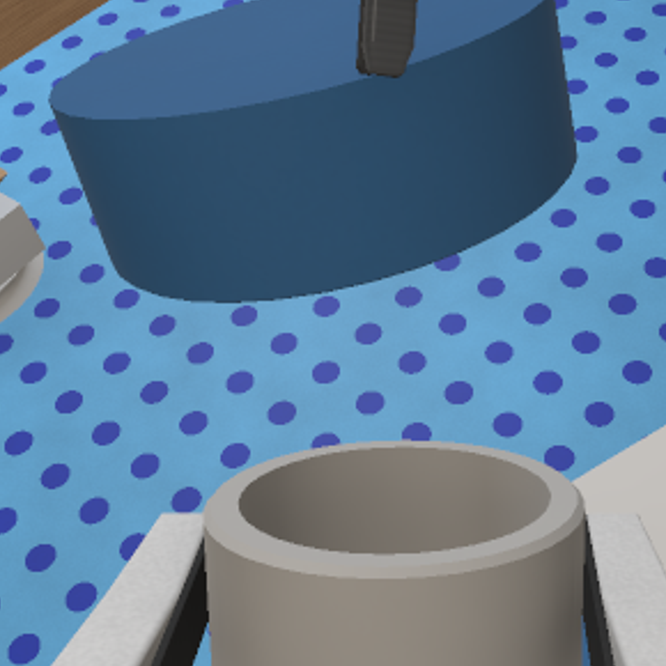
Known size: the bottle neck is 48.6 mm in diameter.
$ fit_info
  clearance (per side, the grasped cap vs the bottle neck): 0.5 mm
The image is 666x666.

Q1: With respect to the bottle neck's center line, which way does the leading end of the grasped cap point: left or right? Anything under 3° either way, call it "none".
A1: right

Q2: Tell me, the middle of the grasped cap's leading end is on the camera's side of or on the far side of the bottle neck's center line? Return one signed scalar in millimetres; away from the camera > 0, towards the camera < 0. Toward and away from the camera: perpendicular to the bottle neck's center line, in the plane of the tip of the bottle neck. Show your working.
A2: Leading end at (344, 191), bottle neck at (396, 493)
Gap along the axis ≈ 38.8 mm
Pushed straight on, it lands at (352, 509)
Its miss has a component of 15.0 px towards the camera
Scale that way ≈ 2.74 px/mm
Offset = 15.0 / 2.74 = 5.5 mm
=> -5.5

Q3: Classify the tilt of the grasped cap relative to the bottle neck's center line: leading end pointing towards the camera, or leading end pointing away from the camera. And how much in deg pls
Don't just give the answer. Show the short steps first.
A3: If it were straight, the grasped cap would be seen about 86° from end-on
It's seen about 71° from end-on
Its back end leans 86 - 71 = 15° towards the camera, so its leading end points away from the camera
=> away, 15°
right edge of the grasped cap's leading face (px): (573, 142)
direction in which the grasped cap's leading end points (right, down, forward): [0.19, 0.85, 0.49]
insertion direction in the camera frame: [0.00, 0.97, 0.22]
